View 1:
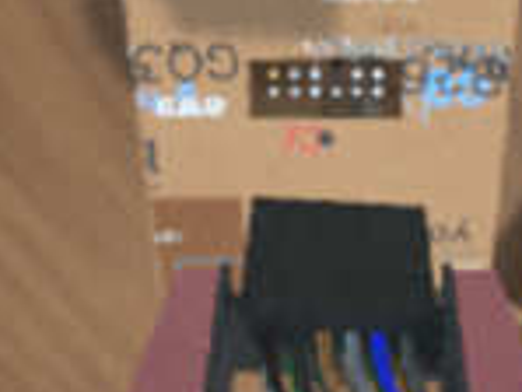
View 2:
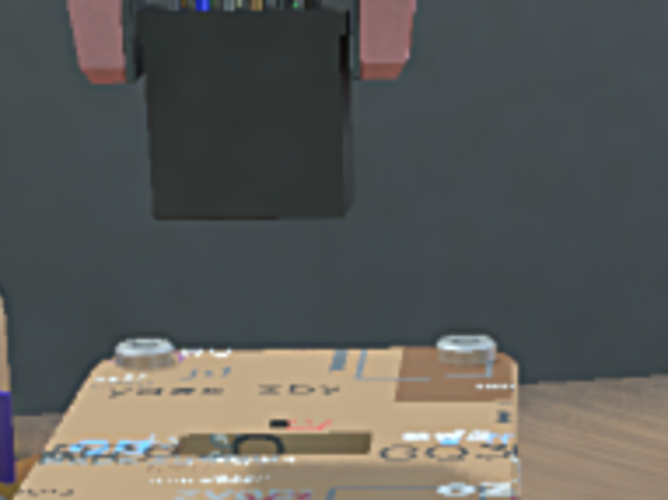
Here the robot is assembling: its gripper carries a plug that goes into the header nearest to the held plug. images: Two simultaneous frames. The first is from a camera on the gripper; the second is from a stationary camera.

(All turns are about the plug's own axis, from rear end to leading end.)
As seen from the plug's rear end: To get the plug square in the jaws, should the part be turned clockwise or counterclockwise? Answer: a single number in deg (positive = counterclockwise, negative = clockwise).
4

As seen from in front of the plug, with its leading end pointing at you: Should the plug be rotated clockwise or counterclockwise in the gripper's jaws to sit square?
Clockwise

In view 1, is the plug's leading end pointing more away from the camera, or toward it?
Away

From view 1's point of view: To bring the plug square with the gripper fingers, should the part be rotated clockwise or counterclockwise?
Counterclockwise
